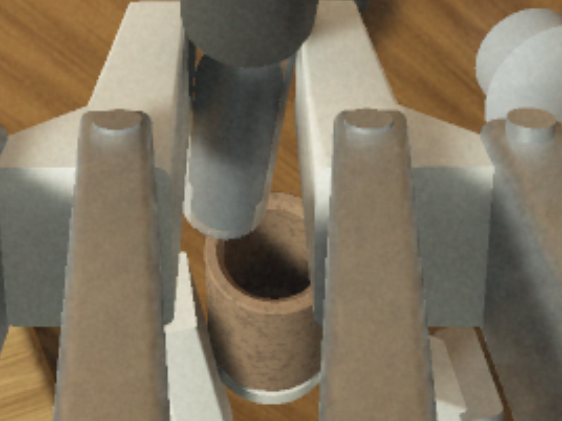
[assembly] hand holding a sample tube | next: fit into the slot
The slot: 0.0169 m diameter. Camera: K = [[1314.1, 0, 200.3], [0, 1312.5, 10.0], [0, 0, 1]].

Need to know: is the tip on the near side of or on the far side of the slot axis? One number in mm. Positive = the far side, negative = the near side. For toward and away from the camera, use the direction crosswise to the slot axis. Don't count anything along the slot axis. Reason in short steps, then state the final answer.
Tip at [224, 201], slot at [273, 249]
Gap along the axis ≈ 24.4 mm
Pushed straight in, it lands at [225, 278]
Its miss has a component of 29.6 px to the near side
Scale that way ≈ 5.41 px/mm
Offset = 29.6 / 5.41 = 5.5 mm
Answer: -5.5
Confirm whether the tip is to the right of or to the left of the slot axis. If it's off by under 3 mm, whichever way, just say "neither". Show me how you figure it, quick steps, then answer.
Tip at [224, 201], slot at [273, 249]
Gap along the axis ≈ 24.4 mm
Pushed straight in, it lands at [225, 278]
Its miss has a component of 47.8 px left
Scale that way ≈ 6.05 px/mm
Offset = 47.8 / 6.05 = 7.9 mm
Answer: left
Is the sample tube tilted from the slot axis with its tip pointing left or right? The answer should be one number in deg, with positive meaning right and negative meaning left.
-4
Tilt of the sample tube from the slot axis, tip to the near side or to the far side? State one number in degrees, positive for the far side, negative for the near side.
6
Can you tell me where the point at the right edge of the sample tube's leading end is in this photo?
[263, 203]
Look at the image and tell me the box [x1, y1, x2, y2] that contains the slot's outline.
[222, 205, 324, 295]
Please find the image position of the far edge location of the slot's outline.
[273, 205]
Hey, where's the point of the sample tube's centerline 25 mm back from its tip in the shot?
[233, 123]
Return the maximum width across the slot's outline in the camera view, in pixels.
101
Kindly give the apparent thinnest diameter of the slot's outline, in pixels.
89
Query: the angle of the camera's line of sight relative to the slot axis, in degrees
29
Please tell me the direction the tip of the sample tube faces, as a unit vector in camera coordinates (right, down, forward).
[-0.04, 0.54, 0.84]
